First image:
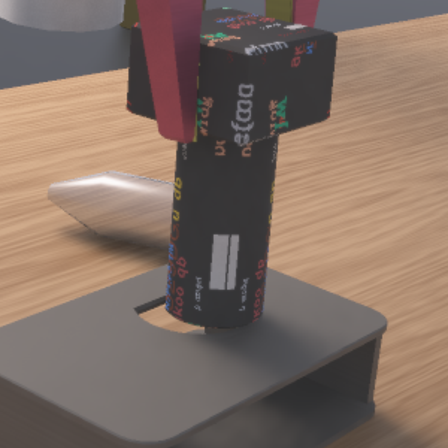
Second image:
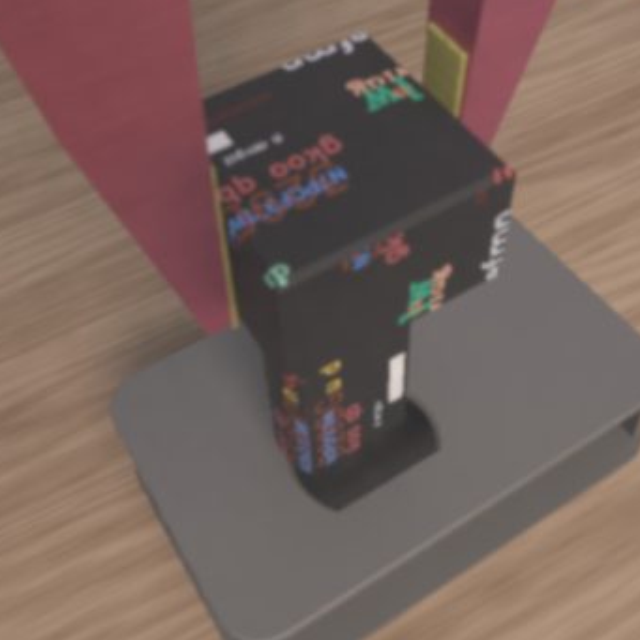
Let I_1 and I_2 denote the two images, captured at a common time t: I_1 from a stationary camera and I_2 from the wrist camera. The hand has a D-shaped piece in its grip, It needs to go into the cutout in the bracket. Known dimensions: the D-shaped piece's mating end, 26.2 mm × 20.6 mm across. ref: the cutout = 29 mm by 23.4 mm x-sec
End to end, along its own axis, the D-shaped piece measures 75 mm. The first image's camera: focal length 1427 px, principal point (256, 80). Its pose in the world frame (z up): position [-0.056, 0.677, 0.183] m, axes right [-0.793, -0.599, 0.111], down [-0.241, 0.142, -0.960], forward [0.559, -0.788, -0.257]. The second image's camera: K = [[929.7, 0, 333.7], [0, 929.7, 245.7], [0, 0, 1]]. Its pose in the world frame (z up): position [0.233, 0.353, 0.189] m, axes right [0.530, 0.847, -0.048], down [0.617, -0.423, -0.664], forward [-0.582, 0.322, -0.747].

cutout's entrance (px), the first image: (190, 308)
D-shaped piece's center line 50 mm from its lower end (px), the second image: (331, 259)
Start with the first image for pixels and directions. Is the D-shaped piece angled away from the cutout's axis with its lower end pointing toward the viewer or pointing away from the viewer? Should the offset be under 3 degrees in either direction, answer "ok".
ok
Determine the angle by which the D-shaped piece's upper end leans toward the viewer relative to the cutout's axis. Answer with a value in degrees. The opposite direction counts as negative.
-1
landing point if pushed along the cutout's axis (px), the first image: (212, 314)
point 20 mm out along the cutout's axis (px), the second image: (359, 386)
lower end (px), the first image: (213, 308)
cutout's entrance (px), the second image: (362, 442)
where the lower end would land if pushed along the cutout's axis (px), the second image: (339, 424)
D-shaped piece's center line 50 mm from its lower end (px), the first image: (228, 125)
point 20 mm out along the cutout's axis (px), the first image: (198, 237)
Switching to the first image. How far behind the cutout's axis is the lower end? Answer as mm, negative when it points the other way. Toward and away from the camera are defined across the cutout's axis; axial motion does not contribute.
-2
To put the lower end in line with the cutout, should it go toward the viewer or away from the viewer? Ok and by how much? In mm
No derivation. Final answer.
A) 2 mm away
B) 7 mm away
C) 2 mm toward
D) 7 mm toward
A
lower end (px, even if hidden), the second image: (338, 419)
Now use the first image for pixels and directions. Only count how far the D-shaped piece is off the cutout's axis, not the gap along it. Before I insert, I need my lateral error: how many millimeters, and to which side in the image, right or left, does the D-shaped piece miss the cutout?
6 mm, right
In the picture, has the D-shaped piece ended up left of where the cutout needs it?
No
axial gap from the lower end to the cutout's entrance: 2 mm
